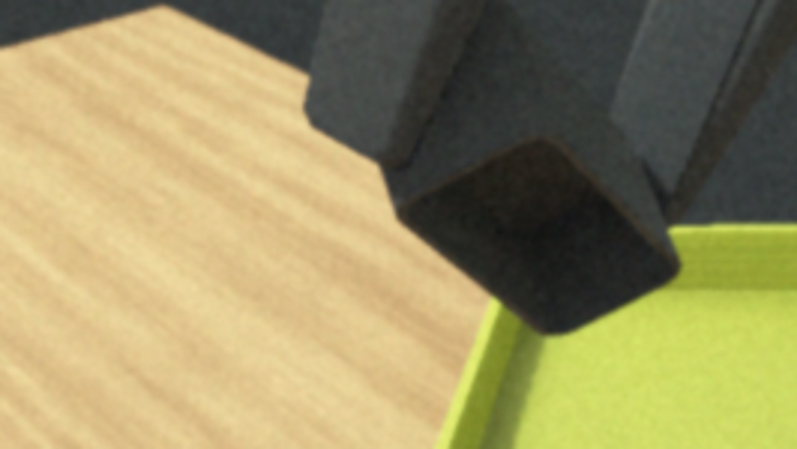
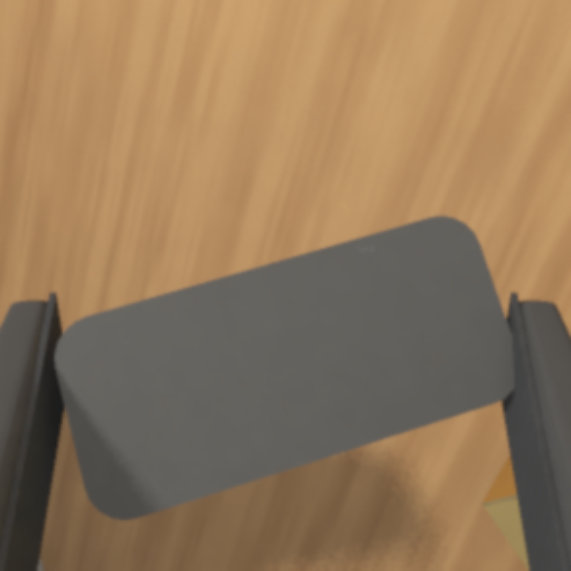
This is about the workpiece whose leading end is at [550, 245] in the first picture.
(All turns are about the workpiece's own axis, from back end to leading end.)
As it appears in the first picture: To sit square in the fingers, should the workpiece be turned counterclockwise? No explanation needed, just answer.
yes

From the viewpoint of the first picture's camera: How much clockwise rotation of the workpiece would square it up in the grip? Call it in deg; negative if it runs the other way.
-17

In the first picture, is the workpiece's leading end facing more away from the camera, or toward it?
toward

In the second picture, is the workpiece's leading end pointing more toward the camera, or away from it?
away

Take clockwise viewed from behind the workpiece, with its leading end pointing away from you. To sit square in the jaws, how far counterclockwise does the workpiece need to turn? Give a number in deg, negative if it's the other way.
-17

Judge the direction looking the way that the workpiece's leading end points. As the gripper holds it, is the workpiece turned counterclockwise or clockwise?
counterclockwise
